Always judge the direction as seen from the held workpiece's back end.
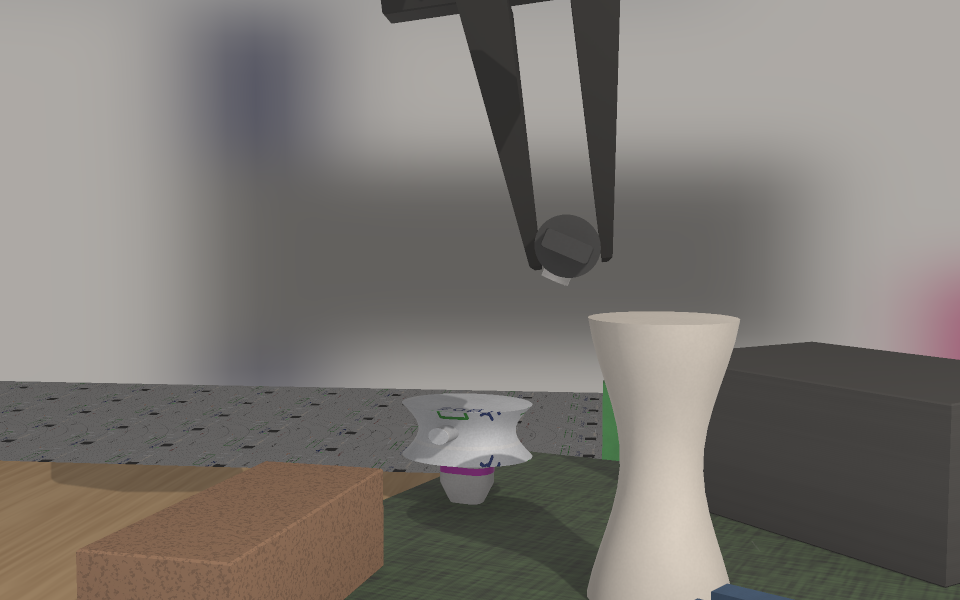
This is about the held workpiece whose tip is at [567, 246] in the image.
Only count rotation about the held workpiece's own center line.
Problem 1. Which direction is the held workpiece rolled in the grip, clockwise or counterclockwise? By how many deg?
counterclockwise, 30°
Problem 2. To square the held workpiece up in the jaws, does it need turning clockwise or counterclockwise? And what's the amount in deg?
clockwise, 30°
